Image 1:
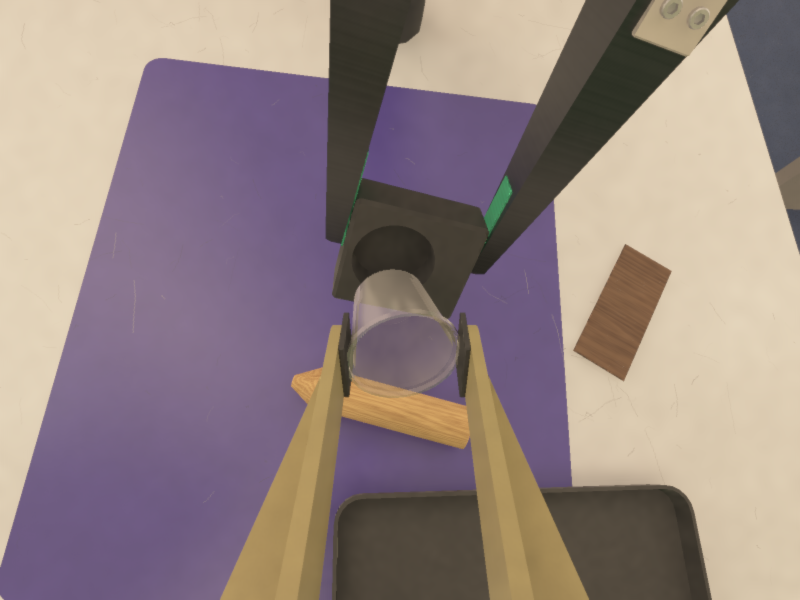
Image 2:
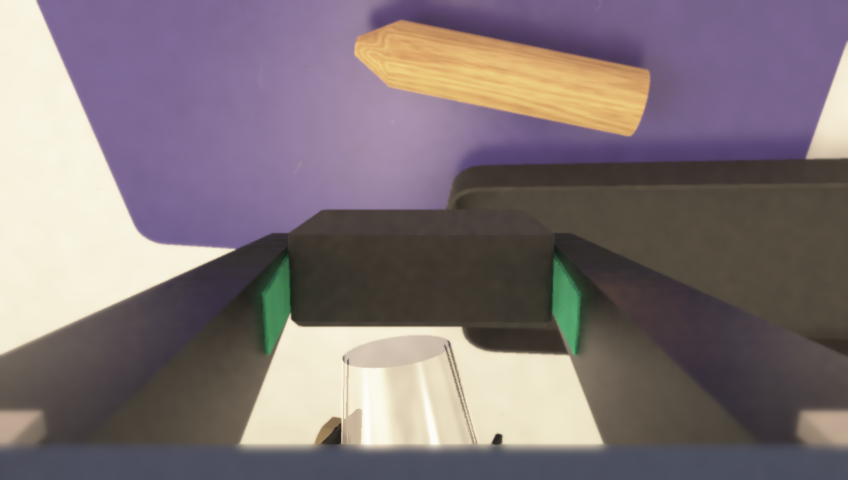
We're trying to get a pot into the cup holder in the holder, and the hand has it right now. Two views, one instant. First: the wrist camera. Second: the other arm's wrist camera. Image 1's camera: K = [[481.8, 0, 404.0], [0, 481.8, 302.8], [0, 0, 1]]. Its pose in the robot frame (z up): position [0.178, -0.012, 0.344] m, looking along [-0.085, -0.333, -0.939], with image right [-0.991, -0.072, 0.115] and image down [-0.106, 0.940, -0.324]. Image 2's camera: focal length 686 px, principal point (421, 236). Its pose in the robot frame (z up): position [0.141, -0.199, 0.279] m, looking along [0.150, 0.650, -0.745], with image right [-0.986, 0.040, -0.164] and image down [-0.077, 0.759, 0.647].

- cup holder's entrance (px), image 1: (393, 262)
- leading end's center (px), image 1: (389, 298)
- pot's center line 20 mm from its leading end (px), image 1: (398, 335)
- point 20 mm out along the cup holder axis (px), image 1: (395, 294)
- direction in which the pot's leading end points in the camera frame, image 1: [-0.18, -0.62, 0.76]
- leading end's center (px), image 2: (396, 350)
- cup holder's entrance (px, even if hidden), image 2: (395, 301)
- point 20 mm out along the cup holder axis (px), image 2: (395, 387)
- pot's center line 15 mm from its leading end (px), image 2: (404, 410)
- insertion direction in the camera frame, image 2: [0.00, -0.99, -0.14]
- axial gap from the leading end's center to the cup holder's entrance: 0.0136 m
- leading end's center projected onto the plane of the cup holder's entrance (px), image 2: (396, 294)
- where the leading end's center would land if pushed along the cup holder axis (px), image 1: (388, 277)
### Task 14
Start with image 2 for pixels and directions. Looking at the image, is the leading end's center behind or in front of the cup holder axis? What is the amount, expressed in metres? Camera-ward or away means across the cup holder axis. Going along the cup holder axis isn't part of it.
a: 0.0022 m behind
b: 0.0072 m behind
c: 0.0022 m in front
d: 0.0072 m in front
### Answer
b
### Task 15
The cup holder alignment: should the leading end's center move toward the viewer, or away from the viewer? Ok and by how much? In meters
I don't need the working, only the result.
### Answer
0.0072 m toward
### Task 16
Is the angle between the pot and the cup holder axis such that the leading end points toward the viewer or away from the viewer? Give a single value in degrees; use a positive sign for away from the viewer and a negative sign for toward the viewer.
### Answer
+2
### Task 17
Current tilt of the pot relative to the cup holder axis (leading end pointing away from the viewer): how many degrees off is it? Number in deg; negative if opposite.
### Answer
+2
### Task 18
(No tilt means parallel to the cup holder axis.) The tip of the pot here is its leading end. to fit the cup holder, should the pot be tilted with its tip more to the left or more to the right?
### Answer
right
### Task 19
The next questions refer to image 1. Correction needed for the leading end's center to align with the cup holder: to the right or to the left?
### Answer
right
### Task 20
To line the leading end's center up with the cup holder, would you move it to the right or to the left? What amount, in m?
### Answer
0.0024 m right
